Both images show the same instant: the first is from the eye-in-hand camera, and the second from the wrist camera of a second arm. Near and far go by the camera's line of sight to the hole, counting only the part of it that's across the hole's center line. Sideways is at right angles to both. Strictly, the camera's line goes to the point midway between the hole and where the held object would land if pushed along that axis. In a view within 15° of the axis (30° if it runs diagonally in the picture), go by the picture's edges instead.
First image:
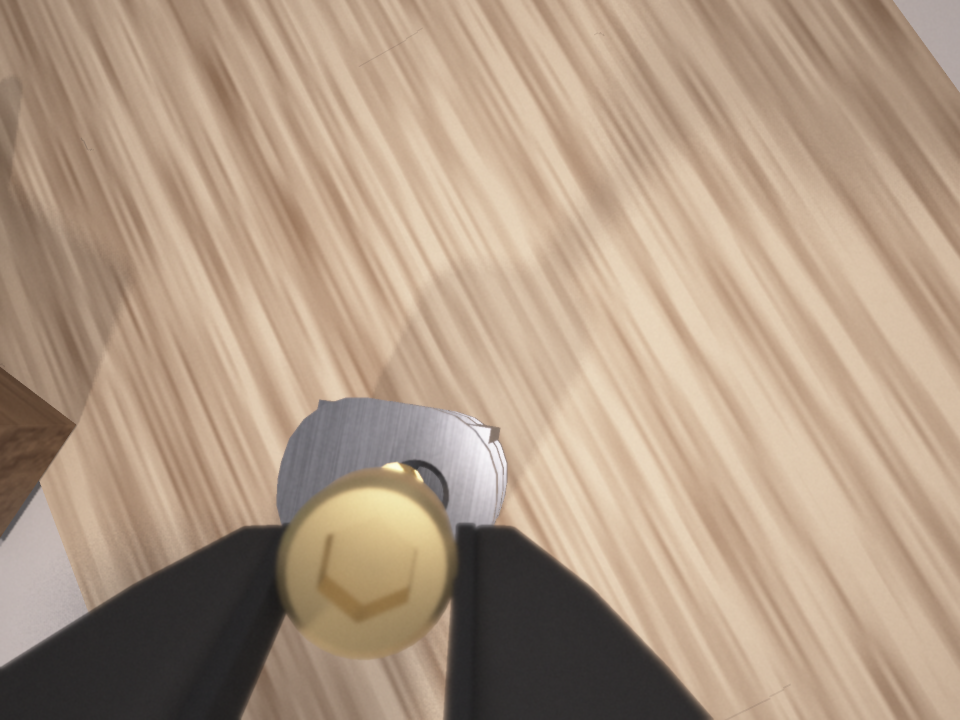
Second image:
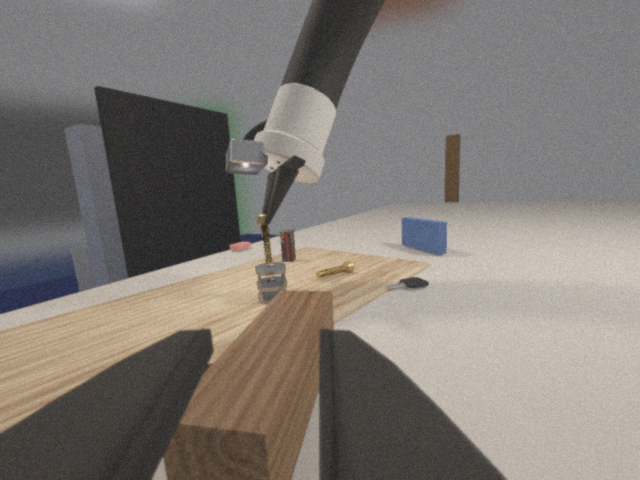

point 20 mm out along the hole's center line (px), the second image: [268, 247]
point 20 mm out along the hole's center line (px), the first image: [384, 512]
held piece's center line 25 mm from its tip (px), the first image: [388, 513]
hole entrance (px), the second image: [270, 265]
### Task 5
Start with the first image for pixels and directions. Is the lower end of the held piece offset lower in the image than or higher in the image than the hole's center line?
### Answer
higher
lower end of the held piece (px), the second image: [269, 263]
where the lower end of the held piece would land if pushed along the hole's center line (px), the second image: [269, 266]
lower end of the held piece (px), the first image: [396, 490]
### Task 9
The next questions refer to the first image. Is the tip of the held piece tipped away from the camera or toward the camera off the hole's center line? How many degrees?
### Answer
away, 11 degrees
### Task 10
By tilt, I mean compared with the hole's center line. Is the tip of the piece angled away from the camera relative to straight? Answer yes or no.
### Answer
yes
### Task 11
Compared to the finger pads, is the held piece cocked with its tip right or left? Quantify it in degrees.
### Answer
left, 6 degrees
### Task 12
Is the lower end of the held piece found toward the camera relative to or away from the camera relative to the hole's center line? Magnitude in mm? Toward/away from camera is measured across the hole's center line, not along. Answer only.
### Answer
away, 1.9 mm
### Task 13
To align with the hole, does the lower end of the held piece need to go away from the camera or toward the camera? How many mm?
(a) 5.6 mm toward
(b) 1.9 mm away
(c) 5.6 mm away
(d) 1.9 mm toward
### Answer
d
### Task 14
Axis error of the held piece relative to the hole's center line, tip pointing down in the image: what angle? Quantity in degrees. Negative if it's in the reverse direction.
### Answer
-6
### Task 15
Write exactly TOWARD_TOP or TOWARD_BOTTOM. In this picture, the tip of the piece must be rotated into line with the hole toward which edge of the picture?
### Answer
TOWARD_BOTTOM
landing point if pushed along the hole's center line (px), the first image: [400, 488]
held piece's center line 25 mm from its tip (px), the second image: [266, 241]
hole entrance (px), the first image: [414, 495]
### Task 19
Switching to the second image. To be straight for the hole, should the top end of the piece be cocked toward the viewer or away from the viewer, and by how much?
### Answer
Toward the viewer, 12°
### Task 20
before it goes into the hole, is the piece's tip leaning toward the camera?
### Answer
yes
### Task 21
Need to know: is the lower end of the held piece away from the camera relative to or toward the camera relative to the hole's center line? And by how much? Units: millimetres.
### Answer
toward, 2.9 mm
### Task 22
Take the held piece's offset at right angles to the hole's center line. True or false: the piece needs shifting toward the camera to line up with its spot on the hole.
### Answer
False
